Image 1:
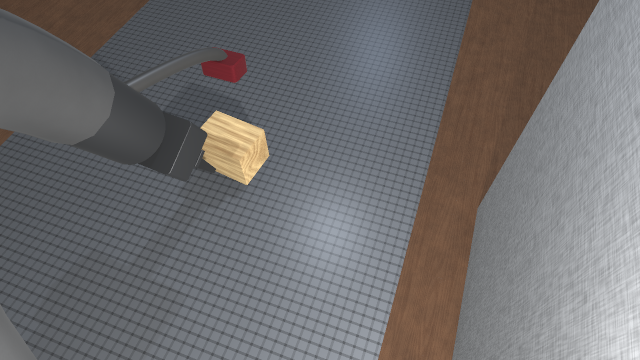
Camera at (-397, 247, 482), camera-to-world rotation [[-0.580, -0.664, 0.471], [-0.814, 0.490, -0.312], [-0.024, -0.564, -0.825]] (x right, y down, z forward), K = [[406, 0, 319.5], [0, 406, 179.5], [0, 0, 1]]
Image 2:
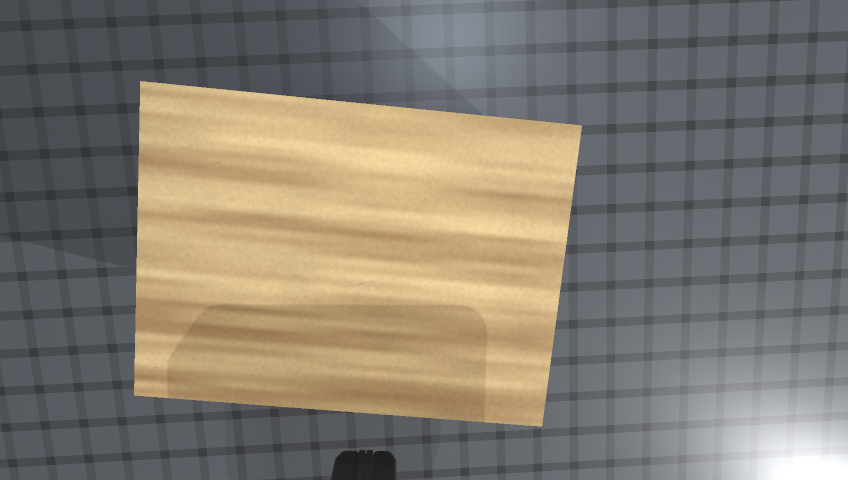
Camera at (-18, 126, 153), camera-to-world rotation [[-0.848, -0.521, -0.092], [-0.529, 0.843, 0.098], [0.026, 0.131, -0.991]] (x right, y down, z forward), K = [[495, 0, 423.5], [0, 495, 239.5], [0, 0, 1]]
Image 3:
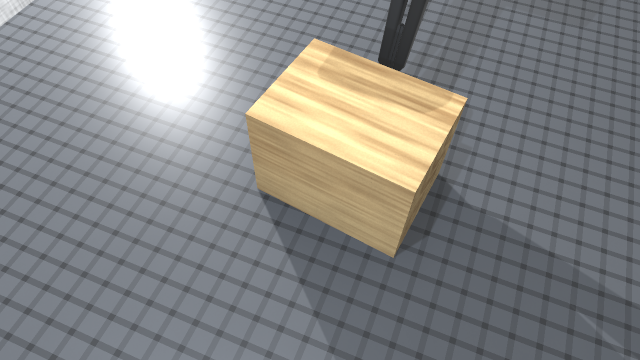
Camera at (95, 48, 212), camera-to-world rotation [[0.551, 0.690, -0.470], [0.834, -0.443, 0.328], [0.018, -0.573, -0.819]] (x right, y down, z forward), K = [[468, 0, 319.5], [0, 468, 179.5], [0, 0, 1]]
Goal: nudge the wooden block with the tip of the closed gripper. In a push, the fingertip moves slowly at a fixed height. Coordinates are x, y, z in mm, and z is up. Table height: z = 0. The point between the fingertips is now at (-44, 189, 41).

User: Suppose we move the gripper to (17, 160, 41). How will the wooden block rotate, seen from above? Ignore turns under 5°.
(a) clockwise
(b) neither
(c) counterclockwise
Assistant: a
